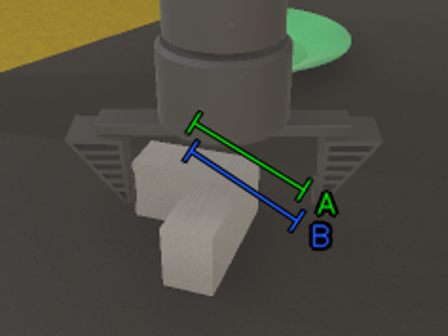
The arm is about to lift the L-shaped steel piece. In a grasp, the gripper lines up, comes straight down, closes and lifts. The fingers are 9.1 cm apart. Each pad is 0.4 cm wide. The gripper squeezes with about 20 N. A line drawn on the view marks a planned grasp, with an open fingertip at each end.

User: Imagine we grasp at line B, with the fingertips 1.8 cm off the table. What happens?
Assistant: It slips out as the fingers close.
